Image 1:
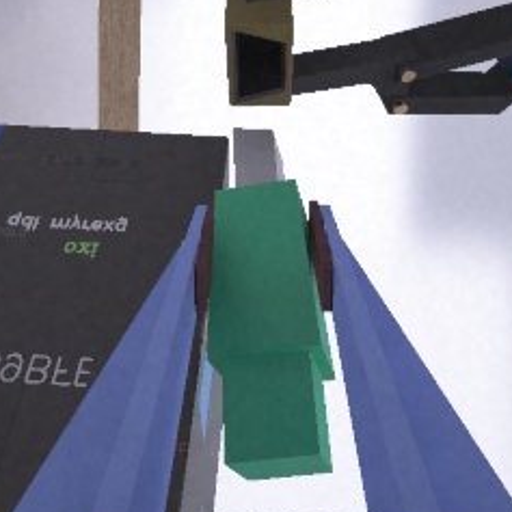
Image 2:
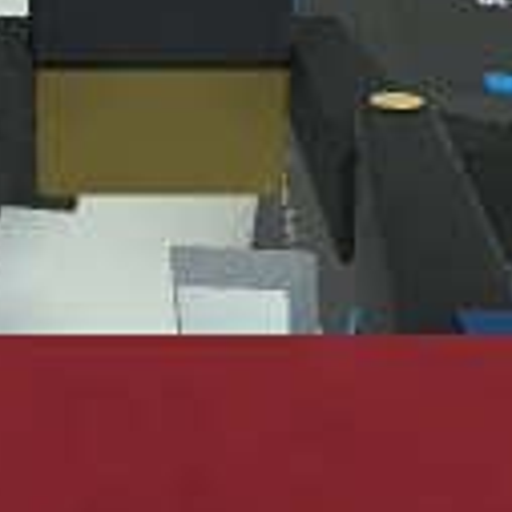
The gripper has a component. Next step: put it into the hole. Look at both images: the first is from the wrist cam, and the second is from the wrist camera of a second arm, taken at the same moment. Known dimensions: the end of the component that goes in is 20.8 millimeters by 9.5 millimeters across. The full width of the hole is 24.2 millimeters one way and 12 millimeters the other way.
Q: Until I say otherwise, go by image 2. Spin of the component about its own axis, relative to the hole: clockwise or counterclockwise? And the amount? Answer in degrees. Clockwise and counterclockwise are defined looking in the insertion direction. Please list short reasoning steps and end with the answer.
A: Across its leading end, its midline runs from (167, 264) to (306, 271)
Matched to the hole, that would run from (166, 272) to (306, 262)
So it's rolled about 11° counterclockwise
Final answer: counterclockwise, 11°
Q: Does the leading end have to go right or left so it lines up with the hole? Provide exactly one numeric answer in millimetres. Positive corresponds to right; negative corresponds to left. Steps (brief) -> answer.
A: Leading end at (236, 267), hole at (161, 158)
Gap along the axis ≈ 17.8 mm
Pushed straight in, it lands at (240, 158)
Its miss has a component of 79.3 px right
Scale that way ≈ 7.76 px/mm
Offset = 79.3 / 7.76 = 10.2 mm
Final answer: -10.2
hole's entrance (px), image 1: (259, 68)
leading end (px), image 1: (260, 146)
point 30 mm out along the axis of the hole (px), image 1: (260, 160)
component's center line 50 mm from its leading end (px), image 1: (273, 348)
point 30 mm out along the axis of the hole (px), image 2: (161, 336)
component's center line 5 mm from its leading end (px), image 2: (238, 297)
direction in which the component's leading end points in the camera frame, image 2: [-0.09, -0.90, -0.43]
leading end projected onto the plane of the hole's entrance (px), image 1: (259, 95)
